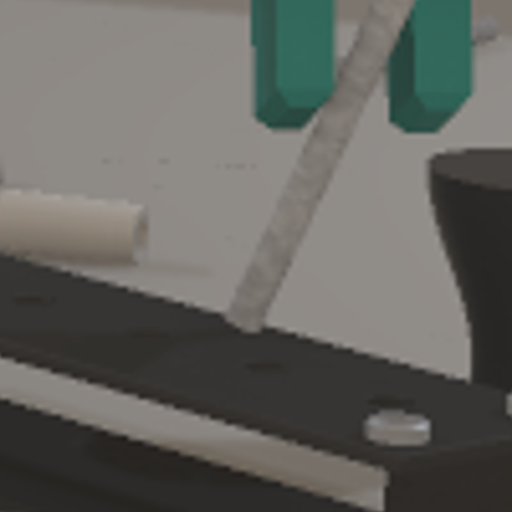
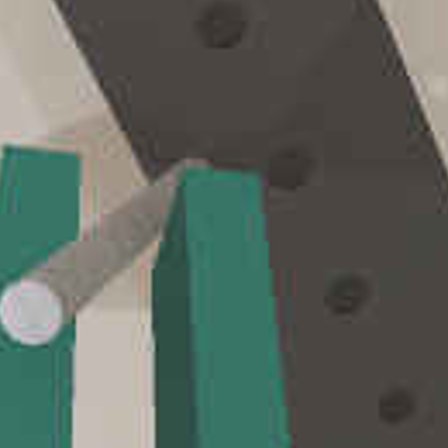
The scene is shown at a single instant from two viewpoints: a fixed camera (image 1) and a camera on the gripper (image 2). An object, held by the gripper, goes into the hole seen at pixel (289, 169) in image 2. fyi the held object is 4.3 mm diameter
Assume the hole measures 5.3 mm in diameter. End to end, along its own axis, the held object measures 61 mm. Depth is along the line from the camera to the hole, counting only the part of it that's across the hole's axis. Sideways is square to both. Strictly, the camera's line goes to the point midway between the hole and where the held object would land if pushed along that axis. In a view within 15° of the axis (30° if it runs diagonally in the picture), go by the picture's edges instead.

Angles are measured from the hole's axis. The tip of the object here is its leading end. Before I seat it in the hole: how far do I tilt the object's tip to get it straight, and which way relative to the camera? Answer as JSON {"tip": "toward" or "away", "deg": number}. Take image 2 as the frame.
{"tip": "toward", "deg": 20}
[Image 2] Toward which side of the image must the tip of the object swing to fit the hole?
Left
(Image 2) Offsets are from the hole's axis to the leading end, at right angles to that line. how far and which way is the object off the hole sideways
11 mm left
